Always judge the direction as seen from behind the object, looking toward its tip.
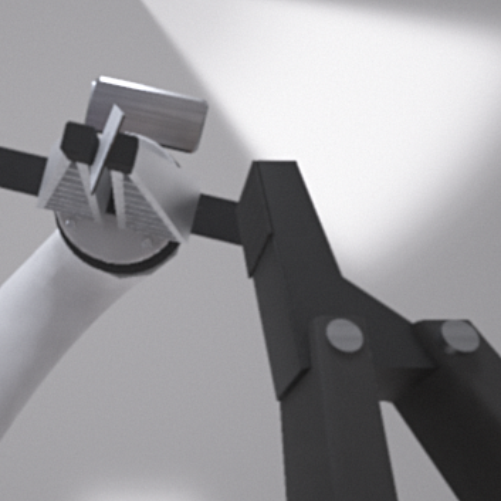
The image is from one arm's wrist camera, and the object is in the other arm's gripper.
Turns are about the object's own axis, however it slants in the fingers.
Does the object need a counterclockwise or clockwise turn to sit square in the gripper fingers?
Clockwise
